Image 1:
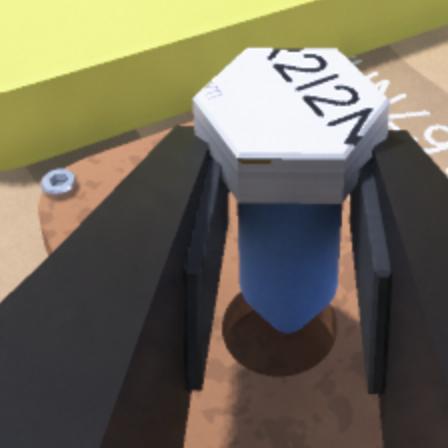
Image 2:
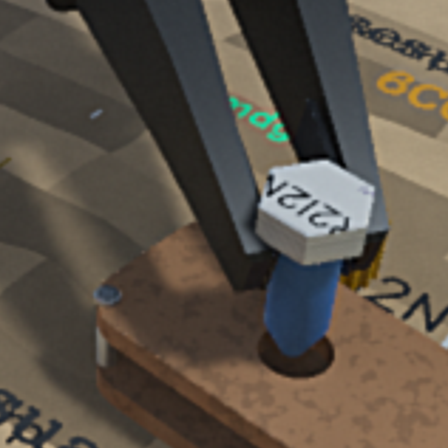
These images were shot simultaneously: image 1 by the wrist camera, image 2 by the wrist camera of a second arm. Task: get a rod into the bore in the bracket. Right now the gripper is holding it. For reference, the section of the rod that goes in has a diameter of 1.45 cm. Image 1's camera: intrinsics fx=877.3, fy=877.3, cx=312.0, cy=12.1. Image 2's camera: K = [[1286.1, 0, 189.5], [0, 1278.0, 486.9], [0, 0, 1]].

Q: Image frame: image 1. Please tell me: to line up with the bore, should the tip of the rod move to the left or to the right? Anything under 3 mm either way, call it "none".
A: none
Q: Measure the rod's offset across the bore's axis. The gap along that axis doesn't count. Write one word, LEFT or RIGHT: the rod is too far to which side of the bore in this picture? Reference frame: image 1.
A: RIGHT
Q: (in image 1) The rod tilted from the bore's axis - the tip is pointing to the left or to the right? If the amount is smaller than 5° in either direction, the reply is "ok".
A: ok
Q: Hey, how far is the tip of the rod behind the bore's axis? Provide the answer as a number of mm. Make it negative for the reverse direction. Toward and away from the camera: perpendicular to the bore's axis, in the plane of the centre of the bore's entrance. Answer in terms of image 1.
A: 0
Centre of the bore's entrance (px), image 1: (279, 325)
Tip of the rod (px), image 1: (288, 317)
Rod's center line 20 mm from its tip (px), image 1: (289, 225)
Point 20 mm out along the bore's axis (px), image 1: (281, 234)
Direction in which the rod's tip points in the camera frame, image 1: [-0.03, 0.84, 0.55]
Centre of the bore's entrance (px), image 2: (296, 350)
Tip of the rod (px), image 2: (292, 347)
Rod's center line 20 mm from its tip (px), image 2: (303, 281)
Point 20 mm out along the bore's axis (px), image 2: (307, 284)
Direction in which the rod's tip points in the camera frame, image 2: [-0.06, 0.62, 0.78]
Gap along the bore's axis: 1 mm
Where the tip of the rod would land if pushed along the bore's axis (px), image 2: (291, 352)
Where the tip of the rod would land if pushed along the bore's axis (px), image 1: (287, 323)
